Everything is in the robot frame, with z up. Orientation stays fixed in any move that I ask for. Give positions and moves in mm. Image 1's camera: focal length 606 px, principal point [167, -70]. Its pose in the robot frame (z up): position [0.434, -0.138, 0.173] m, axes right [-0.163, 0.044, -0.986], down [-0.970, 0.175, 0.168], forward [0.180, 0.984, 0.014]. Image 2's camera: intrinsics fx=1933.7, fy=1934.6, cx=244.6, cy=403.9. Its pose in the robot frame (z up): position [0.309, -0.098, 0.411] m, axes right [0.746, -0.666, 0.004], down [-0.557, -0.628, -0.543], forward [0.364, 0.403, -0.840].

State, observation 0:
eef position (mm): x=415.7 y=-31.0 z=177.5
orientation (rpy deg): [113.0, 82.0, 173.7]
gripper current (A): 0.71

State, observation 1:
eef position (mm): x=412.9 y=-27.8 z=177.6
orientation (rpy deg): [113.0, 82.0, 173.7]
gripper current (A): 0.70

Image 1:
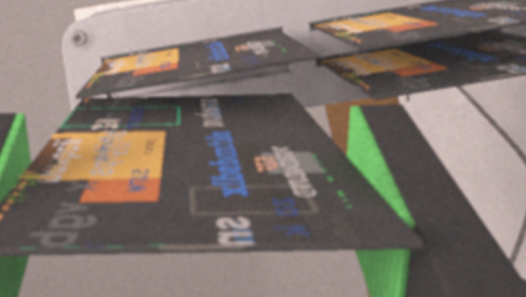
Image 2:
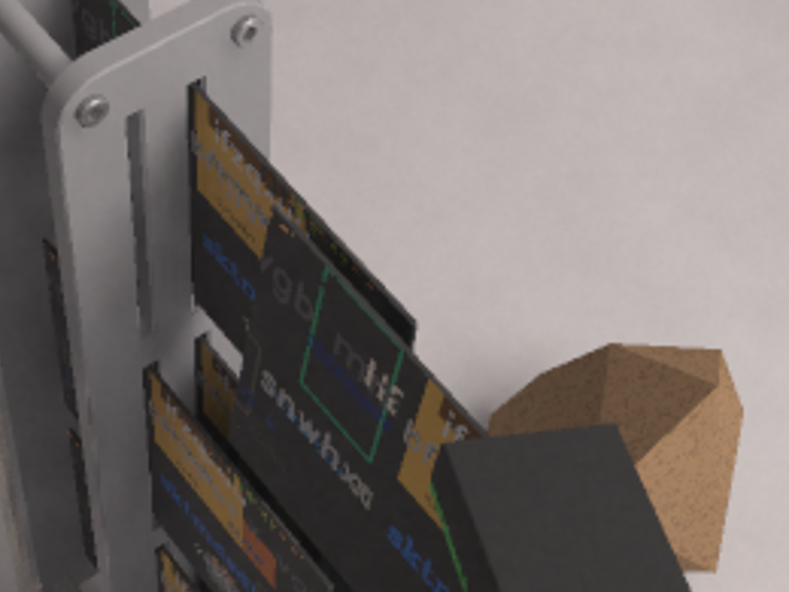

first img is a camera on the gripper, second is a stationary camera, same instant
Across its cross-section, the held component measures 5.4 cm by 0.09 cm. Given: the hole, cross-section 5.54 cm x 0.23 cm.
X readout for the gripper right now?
412.9
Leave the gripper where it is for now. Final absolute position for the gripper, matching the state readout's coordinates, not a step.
x=412.9 y=-27.8 z=177.6
